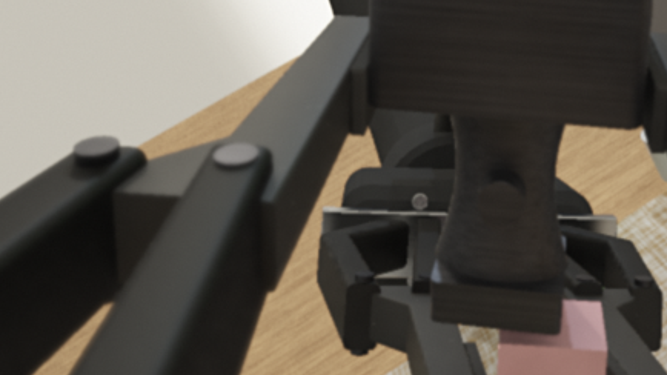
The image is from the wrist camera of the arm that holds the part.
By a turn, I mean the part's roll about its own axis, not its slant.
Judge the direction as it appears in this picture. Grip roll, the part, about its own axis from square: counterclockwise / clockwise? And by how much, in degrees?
Clockwise, 4°
